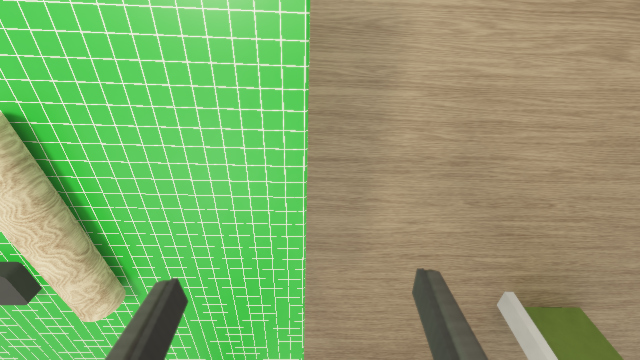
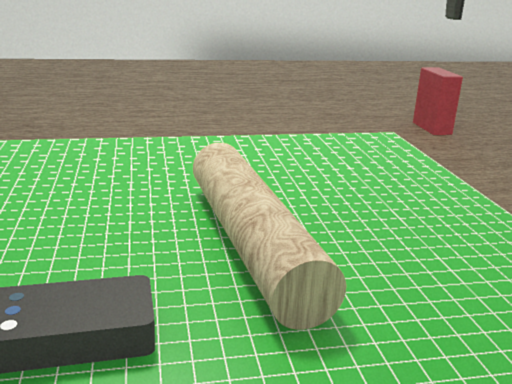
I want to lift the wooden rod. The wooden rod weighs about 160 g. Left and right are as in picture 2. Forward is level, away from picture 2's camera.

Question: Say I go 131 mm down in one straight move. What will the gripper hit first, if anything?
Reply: Nothing
